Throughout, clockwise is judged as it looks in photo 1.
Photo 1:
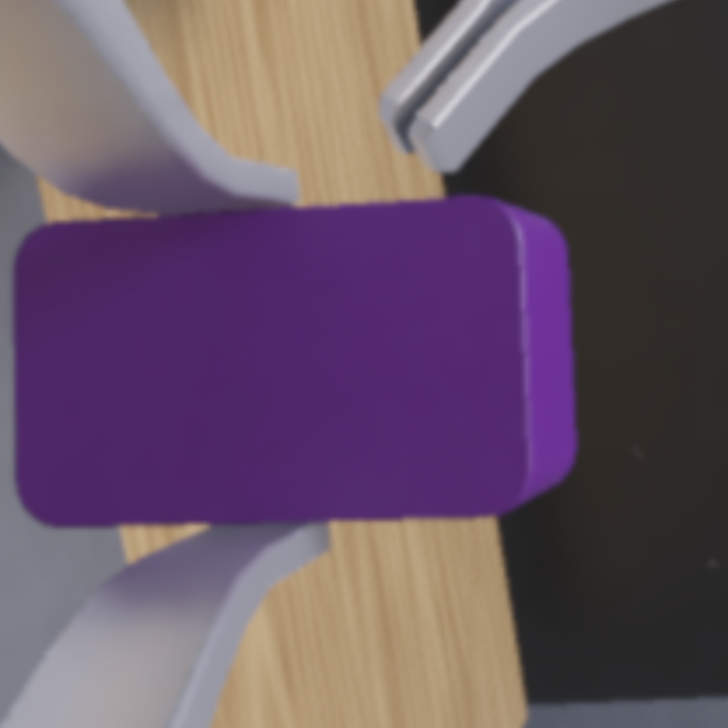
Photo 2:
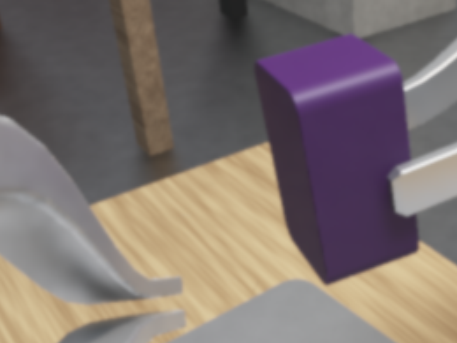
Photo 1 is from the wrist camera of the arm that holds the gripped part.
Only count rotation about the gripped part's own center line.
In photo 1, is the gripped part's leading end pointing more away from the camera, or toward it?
Away
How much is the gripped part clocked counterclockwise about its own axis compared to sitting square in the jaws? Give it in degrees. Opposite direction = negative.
-3
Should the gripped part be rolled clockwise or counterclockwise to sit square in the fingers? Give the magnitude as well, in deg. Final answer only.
Counterclockwise, 3°
